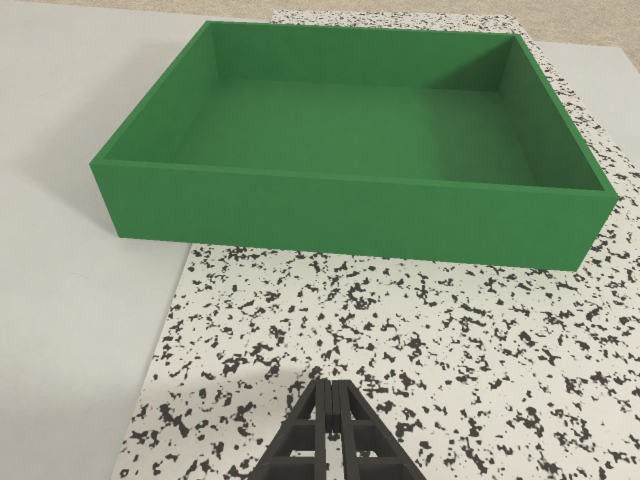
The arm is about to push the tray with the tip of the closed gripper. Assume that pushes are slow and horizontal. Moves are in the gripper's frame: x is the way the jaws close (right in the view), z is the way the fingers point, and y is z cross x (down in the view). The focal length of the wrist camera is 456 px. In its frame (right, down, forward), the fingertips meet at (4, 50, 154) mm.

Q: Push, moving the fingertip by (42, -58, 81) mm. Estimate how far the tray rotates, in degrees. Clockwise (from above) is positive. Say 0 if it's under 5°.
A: -10

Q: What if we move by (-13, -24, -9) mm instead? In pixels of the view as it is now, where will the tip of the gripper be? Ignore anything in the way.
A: (290, 330)

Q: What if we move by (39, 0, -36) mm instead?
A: (483, 454)

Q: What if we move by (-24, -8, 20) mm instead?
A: (266, 343)

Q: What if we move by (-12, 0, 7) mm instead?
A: (295, 379)

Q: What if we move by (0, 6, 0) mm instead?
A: (330, 406)

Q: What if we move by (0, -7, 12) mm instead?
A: (330, 356)

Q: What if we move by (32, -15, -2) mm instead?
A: (427, 350)
